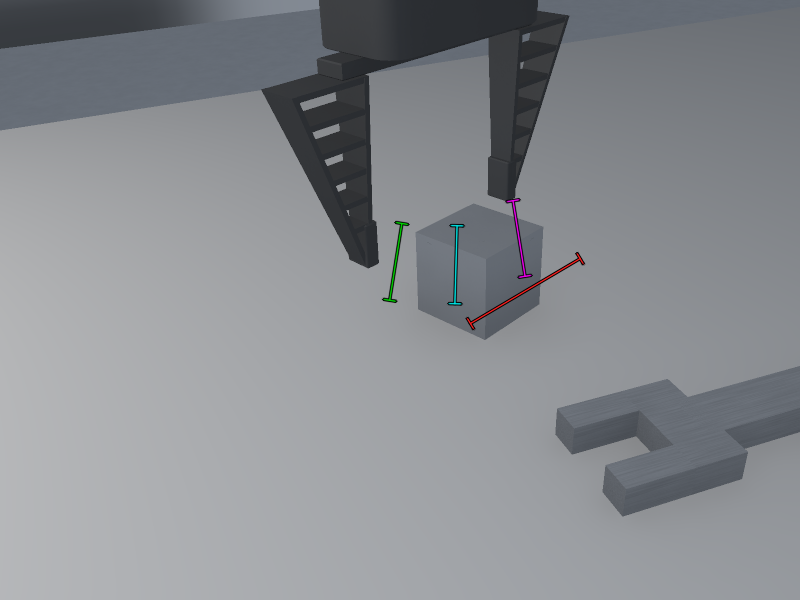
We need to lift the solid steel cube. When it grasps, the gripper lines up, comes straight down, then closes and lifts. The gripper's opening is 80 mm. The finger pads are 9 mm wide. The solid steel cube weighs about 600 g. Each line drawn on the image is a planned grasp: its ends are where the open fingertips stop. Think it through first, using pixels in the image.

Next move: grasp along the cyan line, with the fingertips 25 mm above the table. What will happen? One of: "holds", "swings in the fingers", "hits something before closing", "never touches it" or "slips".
Open fingertips: (454, 303) and (457, 225)
Way in: clear.
The fingers overlap it by 18 mm from their tips.
They meet a corner or a slope.
That's too steep for friction to hold.
Answer: slips
